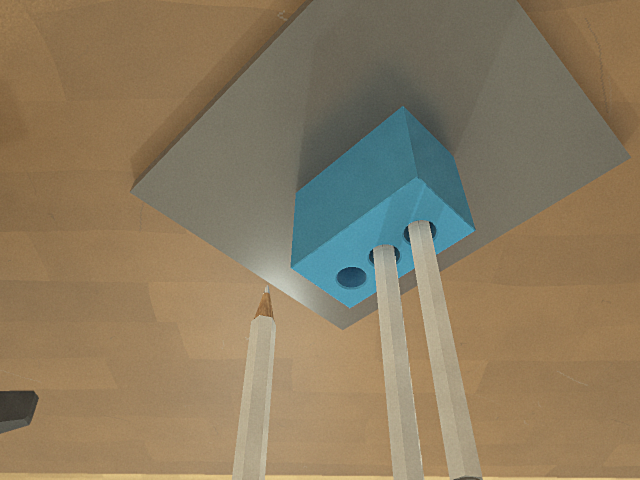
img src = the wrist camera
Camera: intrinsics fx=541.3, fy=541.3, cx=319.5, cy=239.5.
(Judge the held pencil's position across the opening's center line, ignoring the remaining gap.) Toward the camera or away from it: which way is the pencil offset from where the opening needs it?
Toward

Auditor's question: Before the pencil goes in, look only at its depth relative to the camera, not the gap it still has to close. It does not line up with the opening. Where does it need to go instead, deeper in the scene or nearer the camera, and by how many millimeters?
Deeper in the scene, 4 mm

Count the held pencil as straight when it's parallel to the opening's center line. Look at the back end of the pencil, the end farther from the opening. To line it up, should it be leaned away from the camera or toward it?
Away

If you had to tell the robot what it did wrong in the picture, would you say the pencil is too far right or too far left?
I'd say it's too far left.

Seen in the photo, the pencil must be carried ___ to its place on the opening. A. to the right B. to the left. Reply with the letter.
A

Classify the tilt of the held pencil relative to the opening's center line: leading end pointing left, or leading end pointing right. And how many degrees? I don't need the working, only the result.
Left, 1 degree

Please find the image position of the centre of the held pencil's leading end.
[267, 286]

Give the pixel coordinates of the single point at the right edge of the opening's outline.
[366, 278]

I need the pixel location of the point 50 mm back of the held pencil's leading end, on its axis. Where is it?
[255, 411]

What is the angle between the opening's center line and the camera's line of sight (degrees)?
47 degrees

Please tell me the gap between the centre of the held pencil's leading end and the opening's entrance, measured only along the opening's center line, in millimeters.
9 mm

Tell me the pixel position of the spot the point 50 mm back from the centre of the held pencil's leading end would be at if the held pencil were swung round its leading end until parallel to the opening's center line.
[252, 417]

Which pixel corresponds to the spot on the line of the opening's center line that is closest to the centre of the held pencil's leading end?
[352, 296]

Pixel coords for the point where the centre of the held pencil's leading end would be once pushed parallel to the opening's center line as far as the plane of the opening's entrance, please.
[269, 268]
